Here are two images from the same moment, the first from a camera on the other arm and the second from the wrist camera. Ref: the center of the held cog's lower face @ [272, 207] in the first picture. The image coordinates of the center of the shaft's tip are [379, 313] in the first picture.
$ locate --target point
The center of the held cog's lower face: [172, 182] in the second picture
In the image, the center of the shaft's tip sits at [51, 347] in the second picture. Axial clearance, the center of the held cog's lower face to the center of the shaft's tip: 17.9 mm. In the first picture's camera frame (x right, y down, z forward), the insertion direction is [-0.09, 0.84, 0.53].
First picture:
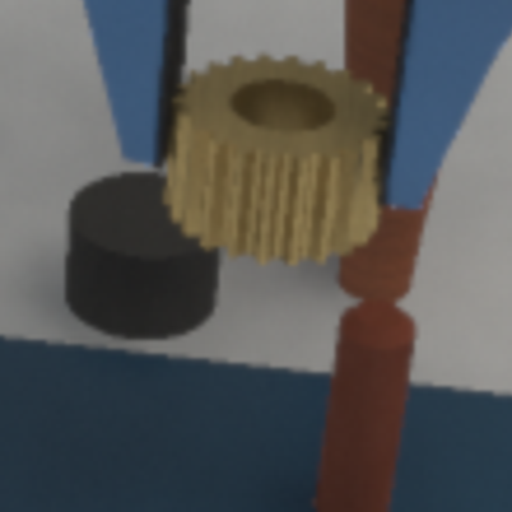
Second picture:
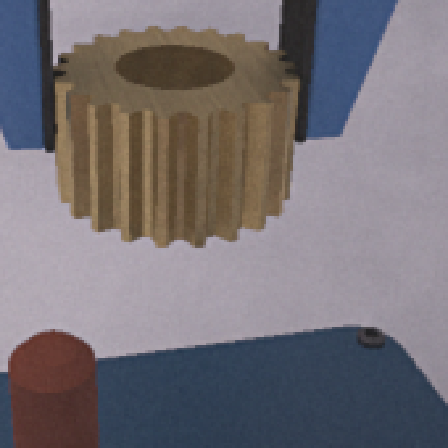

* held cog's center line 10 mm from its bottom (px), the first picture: [279, 139]
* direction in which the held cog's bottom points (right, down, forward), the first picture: [-0.09, 0.86, 0.51]
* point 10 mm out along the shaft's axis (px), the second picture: [46, 276]
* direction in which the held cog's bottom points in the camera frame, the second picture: [0.02, 0.92, 0.39]
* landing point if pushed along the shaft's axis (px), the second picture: [171, 306]
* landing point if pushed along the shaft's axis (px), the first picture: [259, 320]
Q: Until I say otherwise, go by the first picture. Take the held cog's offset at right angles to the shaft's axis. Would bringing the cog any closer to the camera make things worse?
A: Yes
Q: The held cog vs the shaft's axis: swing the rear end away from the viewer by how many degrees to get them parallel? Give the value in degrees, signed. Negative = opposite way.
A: -2
